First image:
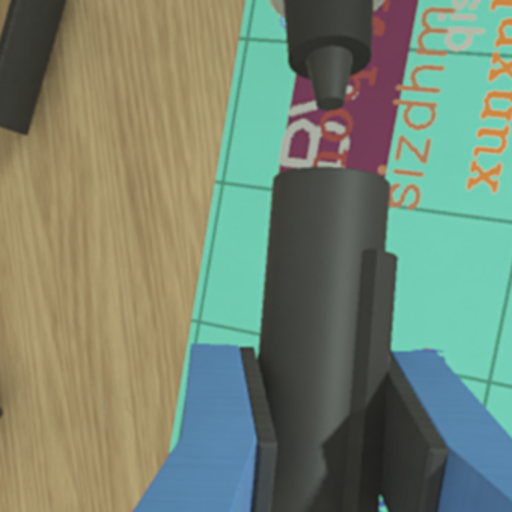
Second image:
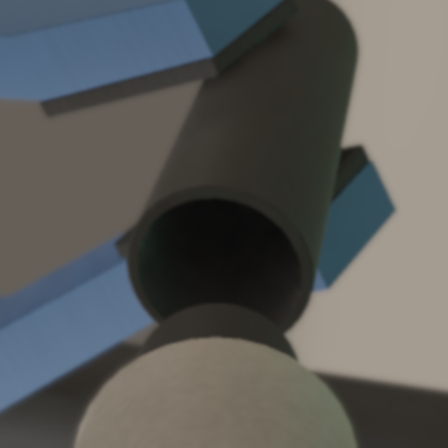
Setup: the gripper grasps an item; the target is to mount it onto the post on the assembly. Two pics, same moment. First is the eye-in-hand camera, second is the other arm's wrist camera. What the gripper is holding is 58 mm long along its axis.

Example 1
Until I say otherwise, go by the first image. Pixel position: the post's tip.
[330, 104]

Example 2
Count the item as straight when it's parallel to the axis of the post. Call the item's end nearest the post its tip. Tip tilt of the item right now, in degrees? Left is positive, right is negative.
-5°

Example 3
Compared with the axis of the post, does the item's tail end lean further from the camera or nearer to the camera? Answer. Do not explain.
Further

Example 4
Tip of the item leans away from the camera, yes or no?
No

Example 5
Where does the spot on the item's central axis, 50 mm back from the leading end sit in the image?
[305, 503]

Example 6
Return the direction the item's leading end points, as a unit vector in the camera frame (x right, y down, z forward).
[0.09, -0.99, 0.06]

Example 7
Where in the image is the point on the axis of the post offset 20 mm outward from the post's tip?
[332, 220]

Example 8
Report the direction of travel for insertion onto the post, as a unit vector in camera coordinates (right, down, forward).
[0.03, -0.96, 0.26]

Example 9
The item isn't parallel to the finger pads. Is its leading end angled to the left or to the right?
Right

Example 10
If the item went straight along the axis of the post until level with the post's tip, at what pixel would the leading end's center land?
[329, 104]

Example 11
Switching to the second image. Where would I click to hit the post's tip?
[218, 335]

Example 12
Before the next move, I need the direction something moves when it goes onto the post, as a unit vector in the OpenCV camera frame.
[0.00, 0.22, -0.97]

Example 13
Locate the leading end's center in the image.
[218, 272]

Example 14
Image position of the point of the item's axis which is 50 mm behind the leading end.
[284, 71]

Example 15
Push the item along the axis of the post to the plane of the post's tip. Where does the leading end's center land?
[217, 335]

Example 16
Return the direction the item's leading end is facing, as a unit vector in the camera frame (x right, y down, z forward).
[-0.16, 0.35, -0.92]

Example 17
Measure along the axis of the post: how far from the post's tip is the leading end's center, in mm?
13 mm

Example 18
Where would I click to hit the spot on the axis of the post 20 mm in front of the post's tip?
[219, 246]

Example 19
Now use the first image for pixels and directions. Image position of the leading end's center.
[331, 181]

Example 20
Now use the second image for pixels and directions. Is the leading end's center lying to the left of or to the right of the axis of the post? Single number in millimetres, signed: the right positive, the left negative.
0

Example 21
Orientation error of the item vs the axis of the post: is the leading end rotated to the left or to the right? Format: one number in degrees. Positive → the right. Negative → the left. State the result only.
-9
